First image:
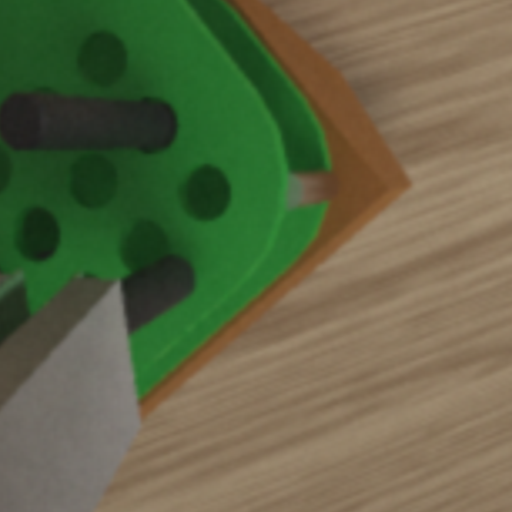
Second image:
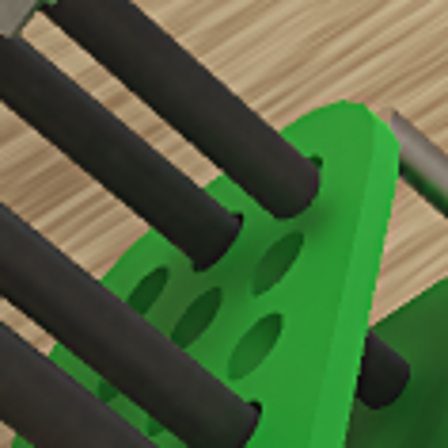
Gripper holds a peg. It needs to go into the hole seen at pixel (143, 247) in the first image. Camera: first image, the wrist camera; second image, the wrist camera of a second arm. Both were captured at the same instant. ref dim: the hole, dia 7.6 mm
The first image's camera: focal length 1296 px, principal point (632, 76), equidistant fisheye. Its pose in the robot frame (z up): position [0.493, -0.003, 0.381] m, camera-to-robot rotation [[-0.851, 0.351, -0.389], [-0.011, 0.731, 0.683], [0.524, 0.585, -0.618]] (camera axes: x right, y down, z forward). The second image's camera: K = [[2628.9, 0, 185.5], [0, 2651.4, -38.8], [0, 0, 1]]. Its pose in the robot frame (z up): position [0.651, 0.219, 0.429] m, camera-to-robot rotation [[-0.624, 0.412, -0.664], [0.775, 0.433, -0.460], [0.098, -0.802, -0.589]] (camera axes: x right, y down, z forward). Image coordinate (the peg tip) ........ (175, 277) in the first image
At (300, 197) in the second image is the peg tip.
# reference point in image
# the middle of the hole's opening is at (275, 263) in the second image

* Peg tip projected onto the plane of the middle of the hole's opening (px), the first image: (183, 275)
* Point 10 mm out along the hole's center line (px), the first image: (114, 254)
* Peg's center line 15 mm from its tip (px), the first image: (132, 302)
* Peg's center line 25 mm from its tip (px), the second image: (112, 29)
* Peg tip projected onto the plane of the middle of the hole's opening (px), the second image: (324, 217)
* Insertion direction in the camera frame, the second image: [0.73, 0.63, 0.27]
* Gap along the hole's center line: 3.1 mm

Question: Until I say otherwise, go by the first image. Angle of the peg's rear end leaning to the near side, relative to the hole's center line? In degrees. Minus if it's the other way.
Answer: -2

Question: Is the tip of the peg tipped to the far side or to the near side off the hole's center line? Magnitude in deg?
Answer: Near side, 2 degrees
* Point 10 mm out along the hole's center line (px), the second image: (198, 198)
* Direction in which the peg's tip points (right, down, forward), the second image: [0.69, 0.63, 0.35]

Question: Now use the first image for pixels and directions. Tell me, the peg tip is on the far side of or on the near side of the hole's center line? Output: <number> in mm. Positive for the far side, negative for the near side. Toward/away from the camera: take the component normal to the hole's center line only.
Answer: -4.5

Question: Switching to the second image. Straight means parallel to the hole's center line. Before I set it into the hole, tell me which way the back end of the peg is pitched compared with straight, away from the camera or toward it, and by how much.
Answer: Toward the camera by 5°

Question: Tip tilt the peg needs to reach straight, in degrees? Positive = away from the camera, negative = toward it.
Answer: -5°
